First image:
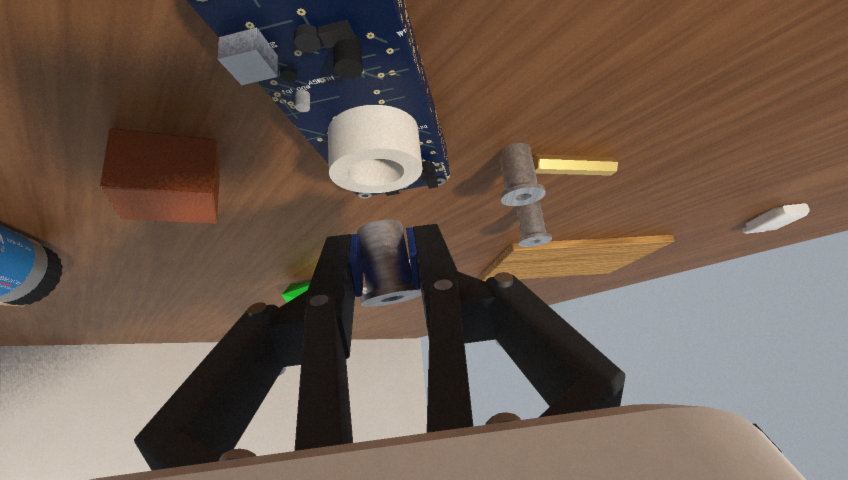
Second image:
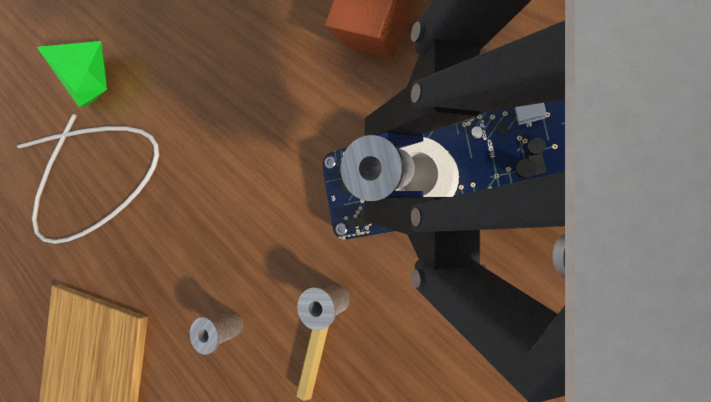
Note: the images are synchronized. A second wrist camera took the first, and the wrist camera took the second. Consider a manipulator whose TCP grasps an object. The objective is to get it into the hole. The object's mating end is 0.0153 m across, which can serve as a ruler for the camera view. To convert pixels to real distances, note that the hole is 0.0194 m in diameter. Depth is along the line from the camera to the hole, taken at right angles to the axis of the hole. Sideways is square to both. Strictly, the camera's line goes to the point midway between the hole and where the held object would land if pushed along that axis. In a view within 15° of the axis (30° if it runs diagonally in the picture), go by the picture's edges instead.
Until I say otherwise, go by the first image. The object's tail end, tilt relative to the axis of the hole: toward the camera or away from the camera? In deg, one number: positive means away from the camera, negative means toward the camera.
2
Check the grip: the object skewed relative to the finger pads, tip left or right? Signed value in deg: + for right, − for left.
-4
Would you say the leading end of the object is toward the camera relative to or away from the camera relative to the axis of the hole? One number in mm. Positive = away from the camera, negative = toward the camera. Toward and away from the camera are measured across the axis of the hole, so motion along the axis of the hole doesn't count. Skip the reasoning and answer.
3.0
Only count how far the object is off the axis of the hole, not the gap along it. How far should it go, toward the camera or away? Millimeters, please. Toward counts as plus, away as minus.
+3.0 mm
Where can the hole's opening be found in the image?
[376, 173]
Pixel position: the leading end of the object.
[379, 228]
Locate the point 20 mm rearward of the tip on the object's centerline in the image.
[390, 285]
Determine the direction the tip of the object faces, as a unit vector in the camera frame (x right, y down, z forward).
[-0.20, -0.94, 0.28]
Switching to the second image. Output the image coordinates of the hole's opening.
[414, 174]
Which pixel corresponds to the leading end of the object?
[394, 168]
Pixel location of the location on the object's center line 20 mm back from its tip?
[375, 168]
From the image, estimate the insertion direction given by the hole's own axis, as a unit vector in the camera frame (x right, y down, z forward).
[0.39, 0.03, 0.92]
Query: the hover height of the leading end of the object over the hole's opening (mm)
19.2 mm
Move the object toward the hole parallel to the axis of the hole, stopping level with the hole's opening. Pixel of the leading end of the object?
[407, 173]
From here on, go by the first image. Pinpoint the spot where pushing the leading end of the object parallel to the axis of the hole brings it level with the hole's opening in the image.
[375, 177]
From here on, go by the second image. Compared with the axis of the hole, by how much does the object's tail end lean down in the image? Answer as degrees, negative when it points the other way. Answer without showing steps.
6
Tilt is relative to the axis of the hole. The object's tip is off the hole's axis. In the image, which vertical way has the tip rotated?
Up
